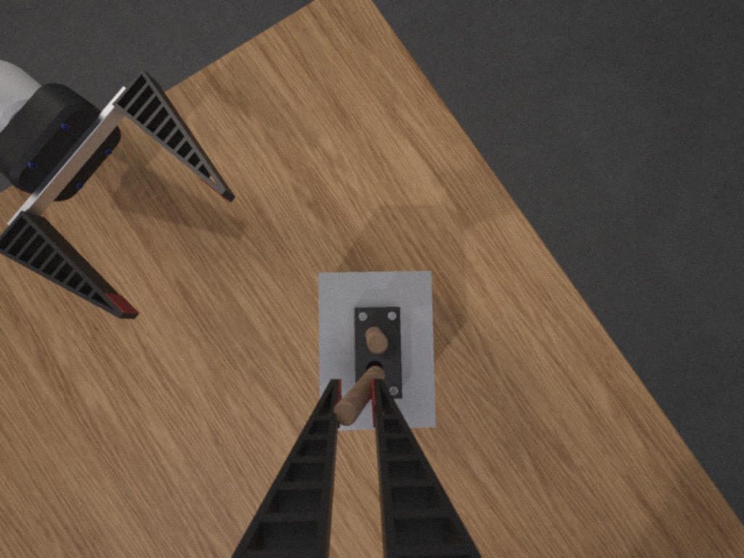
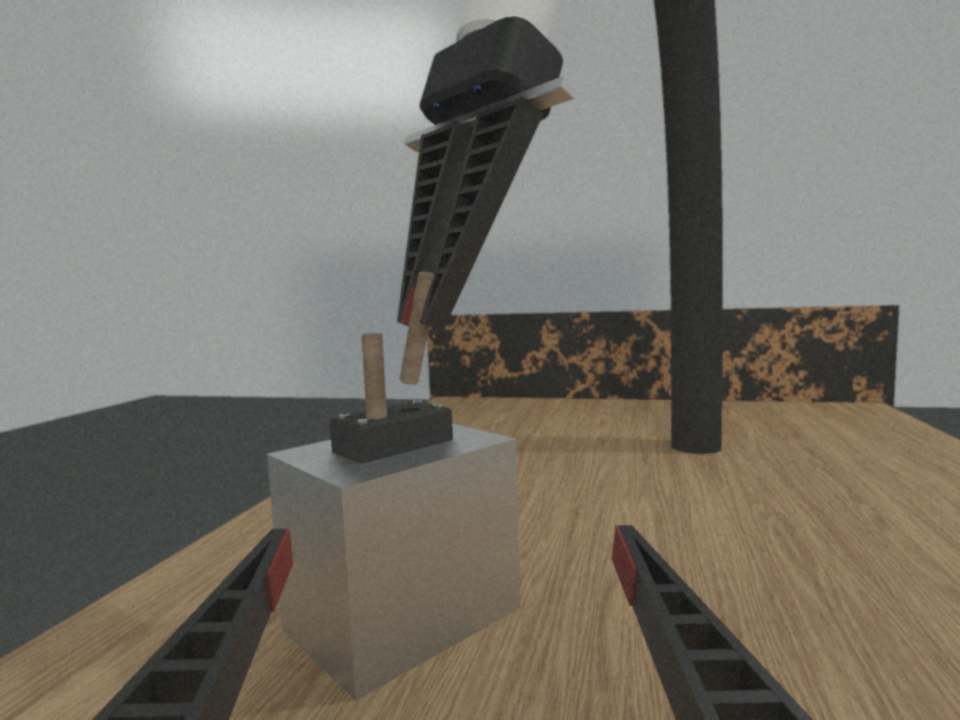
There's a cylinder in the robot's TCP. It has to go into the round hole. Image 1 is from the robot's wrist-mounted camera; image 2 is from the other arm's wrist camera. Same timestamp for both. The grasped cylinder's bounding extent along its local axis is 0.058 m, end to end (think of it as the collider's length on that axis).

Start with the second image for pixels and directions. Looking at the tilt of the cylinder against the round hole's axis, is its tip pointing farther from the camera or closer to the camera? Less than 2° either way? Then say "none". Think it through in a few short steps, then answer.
If it were straight, the cylinder would be seen about 81° from end-on
It's seen about 71° from end-on
Its back end leans 81 - 71 = 10° closer to the camera, so its tip points farther from the camera
Answer: Farther
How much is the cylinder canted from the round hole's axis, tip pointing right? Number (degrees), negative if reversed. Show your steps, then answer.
Tip at [408, 381]
50 mm back along its center line: [426, 289]
If it were straight, that would be at [404, 286]
The difference has a component of 21.5 px right
At about 1.97 px/mm, that's 21.5 / 1.97 = 10.9 mm
Its back end leans asin(10.9 / 50) = 13° that way, so its tip points left
Answer: -13
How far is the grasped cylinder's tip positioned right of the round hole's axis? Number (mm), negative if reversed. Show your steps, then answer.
Tip at [408, 381], round hole at [410, 409]
Gap along the axis ≈ 15.3 mm
Pushed straight in, it lands at [410, 409]
Its miss has a component of 0.1 px right
Scale that way ≈ 1.89 px/mm
Offset = 0.1 / 1.89 = 0.1 mm
Answer: +0.1
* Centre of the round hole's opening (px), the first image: [374, 369]
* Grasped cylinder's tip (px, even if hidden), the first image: [376, 374]
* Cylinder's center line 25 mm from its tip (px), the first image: [365, 388]
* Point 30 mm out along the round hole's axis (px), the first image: [377, 380]
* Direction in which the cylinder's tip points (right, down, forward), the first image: [0.24, -0.02, 0.97]
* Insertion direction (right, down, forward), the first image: [-0.04, 0.06, 1.00]
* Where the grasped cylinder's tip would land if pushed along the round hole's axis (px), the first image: [374, 369]
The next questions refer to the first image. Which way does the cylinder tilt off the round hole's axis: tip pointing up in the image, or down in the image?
Up
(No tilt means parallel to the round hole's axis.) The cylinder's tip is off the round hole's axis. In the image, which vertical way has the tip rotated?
Up
